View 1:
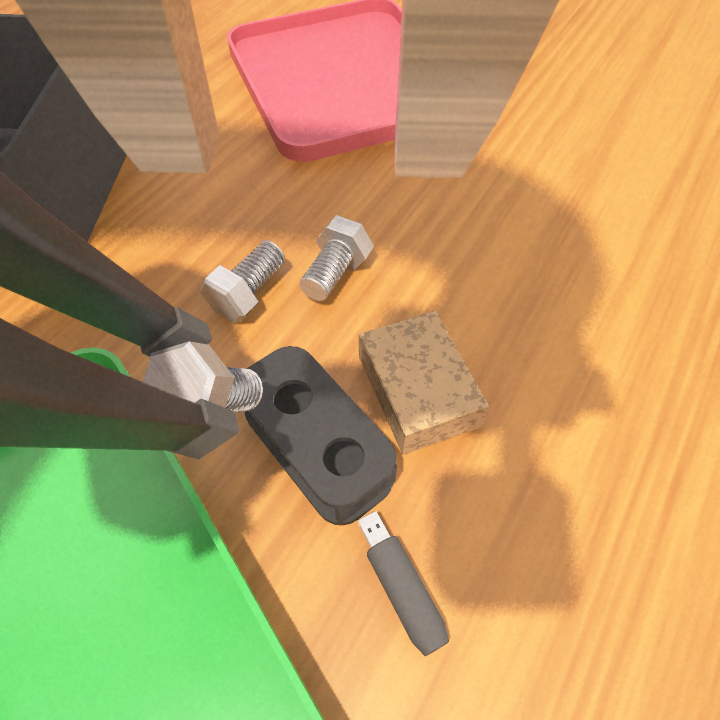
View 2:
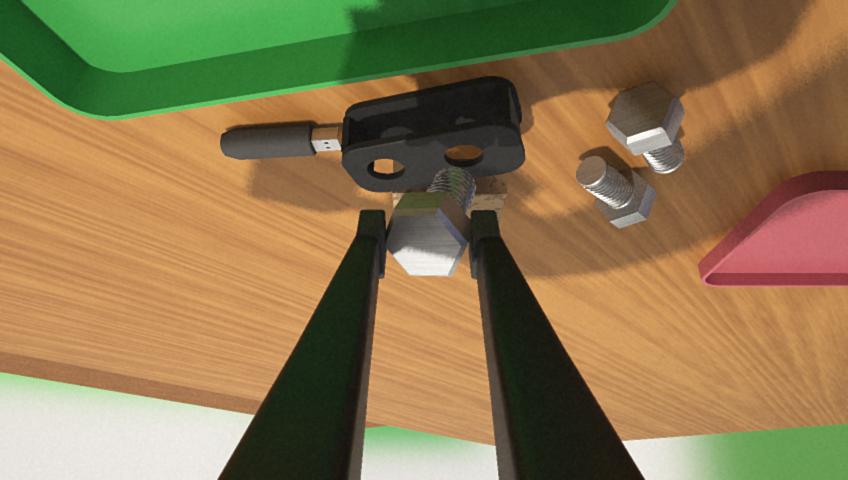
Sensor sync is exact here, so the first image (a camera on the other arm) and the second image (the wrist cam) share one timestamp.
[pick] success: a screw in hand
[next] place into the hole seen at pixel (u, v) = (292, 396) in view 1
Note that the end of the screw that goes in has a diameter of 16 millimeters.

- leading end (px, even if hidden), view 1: [245, 390]
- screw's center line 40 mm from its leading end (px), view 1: [174, 386]
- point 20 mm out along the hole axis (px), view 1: [287, 370]
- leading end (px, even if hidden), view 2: [455, 185]
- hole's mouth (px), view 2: [464, 156]
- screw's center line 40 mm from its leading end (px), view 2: [423, 244]
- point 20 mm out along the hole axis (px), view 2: [465, 199]
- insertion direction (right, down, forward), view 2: [0.00, -0.90, 0.43]
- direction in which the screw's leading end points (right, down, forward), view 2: [0.29, -0.53, 0.80]
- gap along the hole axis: 24.1 mm
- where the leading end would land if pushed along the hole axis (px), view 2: [454, 130]
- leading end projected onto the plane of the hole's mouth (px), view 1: [255, 420]
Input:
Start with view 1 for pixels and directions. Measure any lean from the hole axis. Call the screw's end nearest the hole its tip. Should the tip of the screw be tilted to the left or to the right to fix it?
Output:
The tip should be tilted to the left.
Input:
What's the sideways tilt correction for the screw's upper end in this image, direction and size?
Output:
Right, 28°
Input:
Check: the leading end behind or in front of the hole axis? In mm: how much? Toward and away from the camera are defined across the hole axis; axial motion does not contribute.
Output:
in front, 6.2 mm
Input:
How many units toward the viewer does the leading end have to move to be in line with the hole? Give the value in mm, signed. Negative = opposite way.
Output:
-6.2
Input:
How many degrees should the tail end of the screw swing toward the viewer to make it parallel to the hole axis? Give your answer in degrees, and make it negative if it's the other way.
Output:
-21
